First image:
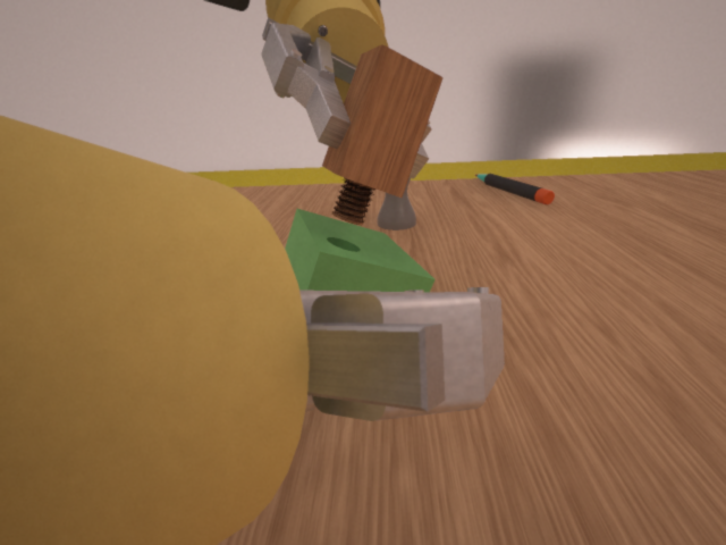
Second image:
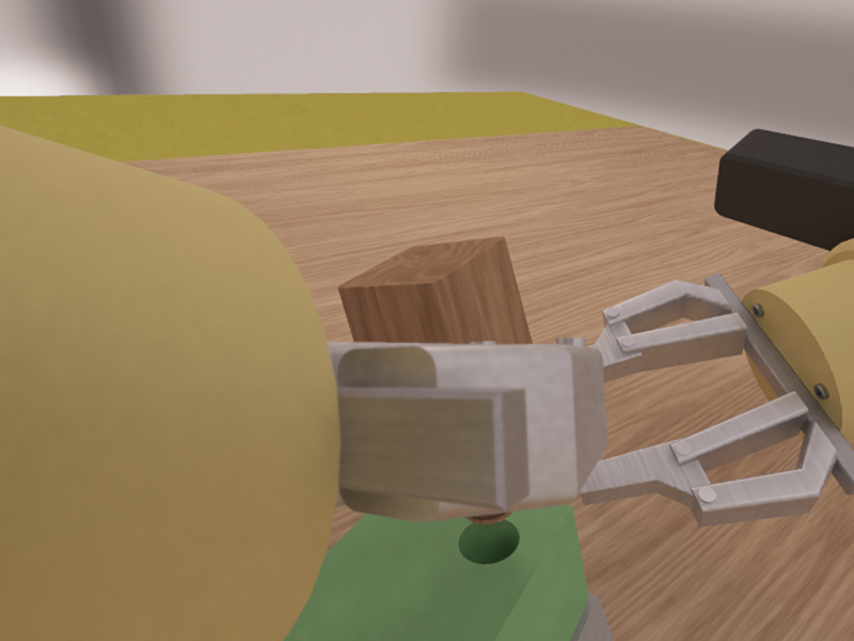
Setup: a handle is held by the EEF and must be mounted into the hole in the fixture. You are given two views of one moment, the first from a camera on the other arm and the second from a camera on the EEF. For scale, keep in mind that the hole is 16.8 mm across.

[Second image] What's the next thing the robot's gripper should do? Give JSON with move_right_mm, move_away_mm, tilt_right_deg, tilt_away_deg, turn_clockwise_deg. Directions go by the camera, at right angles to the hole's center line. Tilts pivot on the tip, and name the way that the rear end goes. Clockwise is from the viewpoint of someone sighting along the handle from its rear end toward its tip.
{"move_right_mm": -2.6, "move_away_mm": 1.1, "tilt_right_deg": 2, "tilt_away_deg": 1, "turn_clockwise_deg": 0}
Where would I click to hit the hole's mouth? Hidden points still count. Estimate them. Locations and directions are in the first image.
x=343, y=244
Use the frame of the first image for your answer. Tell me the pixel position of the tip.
x=347, y=219
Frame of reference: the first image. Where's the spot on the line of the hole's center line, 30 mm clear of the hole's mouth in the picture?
x=365, y=183
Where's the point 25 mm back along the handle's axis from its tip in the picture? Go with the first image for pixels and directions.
x=365, y=166
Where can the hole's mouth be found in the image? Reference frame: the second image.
x=488, y=539
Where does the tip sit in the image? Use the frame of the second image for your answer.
x=489, y=503
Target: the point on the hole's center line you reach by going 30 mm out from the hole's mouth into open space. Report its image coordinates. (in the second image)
x=465, y=446
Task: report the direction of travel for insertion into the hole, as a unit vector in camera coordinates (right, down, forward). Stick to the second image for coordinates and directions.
[0.23, 0.92, 0.31]
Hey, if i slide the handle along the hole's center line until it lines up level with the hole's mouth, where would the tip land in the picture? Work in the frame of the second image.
x=498, y=540
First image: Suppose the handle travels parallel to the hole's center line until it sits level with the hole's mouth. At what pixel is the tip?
x=338, y=243
